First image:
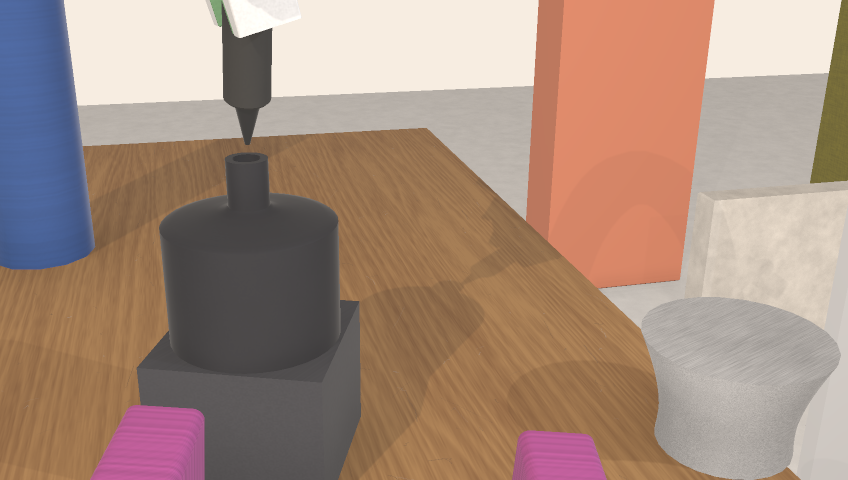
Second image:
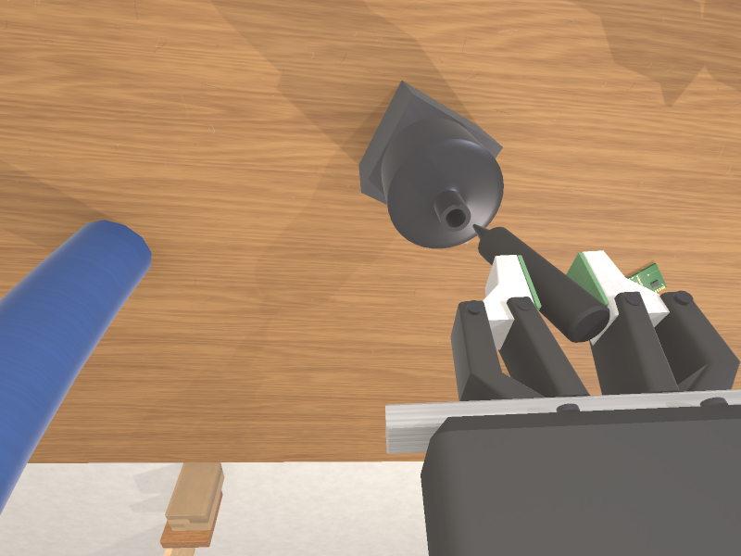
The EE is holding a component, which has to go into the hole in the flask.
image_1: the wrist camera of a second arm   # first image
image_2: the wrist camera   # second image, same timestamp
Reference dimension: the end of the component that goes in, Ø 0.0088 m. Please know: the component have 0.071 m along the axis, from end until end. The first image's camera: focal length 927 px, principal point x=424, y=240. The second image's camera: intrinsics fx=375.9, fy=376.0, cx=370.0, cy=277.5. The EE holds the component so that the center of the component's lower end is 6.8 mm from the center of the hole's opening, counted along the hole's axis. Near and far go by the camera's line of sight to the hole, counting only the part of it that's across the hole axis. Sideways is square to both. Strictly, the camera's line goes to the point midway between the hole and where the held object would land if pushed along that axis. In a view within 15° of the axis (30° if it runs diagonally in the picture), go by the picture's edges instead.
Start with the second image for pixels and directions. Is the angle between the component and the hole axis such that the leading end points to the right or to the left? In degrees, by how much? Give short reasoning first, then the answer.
Leading end at x=474, y=225
50 mm back along its center line: x=546, y=287
If it were straight, that would be at x=514, y=292
The difference has a component of 30.8 px to the right
At about 3.03 px/mm, that's 30.8 / 3.03 = 10.2 mm
Its tail end leans asin(10.2 / 50) = 12° that way, so its leading end points to the left
Answer: left, 12°

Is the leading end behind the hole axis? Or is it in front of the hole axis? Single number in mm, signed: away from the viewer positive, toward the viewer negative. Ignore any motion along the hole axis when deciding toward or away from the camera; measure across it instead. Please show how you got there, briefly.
The second image: leading end at x=474, y=225, hole at x=455, y=218
The first image: leading end at x=247, y=143, hole at x=246, y=158
Let g be the gap along the axis, d the offset away from the second image's camera, and s the offset to the right in the second image
s ≈ 5.5 mm
In the second image it looks 7.0 mm out along the axis: 0.51 g + 0.86 d - 0.03 s = 7.0
In the first image it looks 4.6 mm out along the axis: 0.96 g - 0.19 d - 0.21 s = 4.6
Solving: g = 6.8 mm, d = 4.3 mm
Answer: 4.3
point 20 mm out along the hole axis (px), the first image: x=243, y=99
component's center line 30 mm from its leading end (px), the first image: x=247, y=57
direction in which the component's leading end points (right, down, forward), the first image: [-0.10, 0.82, 0.56]
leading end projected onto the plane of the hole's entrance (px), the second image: x=470, y=219
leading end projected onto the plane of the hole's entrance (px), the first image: x=248, y=164

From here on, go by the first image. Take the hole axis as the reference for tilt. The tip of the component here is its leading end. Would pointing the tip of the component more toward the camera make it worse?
No

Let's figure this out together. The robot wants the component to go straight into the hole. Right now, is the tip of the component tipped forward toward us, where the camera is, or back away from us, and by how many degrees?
Back away from us, 13 degrees.
